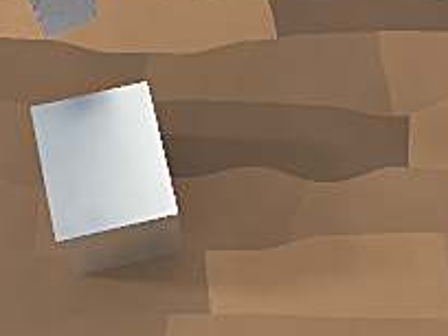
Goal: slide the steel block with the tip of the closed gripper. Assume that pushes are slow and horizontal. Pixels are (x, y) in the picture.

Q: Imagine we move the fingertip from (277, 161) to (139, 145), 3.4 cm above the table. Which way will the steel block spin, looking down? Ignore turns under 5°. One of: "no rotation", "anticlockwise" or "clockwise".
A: anticlockwise
